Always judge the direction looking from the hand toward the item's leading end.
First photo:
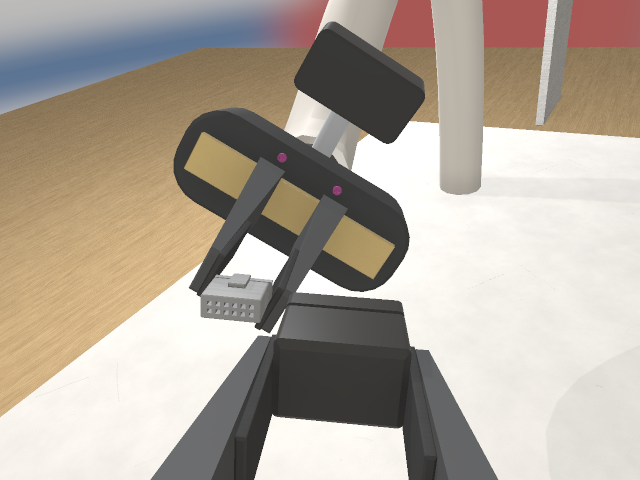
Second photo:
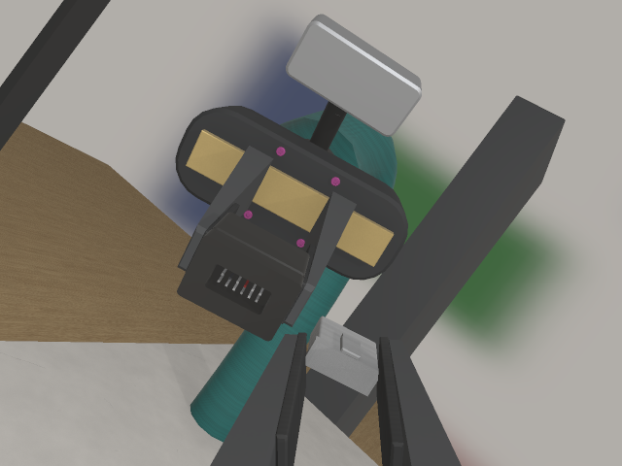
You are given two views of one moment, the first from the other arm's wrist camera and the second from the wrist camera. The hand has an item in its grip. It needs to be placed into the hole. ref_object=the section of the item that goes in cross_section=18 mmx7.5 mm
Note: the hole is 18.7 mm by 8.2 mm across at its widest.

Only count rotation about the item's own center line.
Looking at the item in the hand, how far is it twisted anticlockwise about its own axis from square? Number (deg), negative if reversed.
-26
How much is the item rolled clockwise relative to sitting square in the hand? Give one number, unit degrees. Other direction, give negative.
26
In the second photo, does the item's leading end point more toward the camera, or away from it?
away
